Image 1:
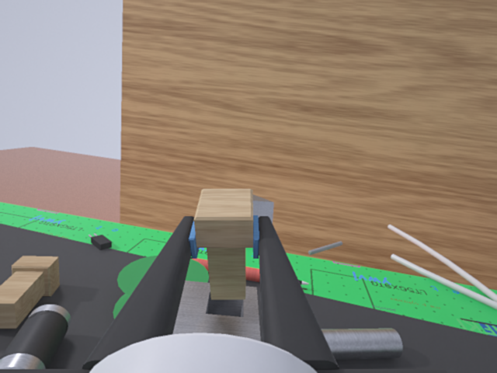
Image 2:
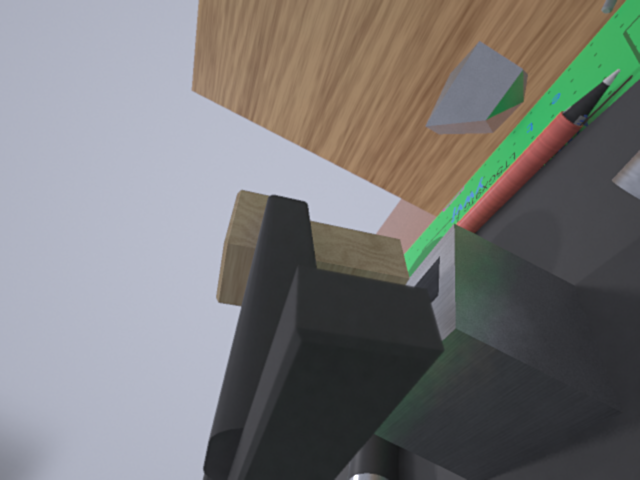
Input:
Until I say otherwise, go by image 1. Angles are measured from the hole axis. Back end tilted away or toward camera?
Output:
toward

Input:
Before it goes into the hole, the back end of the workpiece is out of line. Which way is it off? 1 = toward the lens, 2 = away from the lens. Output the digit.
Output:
1

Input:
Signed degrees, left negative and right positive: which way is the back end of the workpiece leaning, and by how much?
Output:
-6°

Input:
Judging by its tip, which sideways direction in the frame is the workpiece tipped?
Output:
Right

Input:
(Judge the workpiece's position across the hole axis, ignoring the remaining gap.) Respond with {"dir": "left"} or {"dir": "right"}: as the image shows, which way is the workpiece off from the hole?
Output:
{"dir": "right"}

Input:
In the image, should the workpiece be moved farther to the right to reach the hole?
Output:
No

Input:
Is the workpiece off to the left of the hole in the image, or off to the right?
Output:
It's off to the right.
